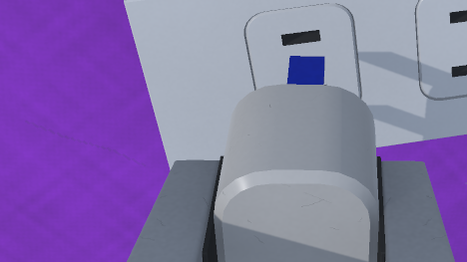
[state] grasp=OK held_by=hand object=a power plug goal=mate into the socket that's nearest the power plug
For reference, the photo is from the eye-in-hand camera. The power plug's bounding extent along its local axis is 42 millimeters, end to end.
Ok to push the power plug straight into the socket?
Not yet. Tilt the power plug's rear end 6° right, pivoting on its tip. Turn it 6° counterclockwise, as seen from its rear end. Shift the power plug 1.0 mm away from the camera. Then slide it straight in.
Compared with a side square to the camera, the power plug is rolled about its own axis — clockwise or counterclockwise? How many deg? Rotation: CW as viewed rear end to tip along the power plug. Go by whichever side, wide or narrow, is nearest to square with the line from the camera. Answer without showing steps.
Counterclockwise, 4°
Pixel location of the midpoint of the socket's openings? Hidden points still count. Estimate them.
(305, 65)
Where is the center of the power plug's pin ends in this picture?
(307, 87)
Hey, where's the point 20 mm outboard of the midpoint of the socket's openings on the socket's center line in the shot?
(312, 125)
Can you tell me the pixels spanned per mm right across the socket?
5.2
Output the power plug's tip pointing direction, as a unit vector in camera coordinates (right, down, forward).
[-0.06, -0.56, 0.83]
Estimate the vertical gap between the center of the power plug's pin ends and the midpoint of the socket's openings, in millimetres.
9.2 mm
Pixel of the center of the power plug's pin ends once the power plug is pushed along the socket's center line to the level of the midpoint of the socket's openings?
(304, 61)
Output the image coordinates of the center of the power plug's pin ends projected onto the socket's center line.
(308, 91)
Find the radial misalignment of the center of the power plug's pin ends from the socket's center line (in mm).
1.0 mm
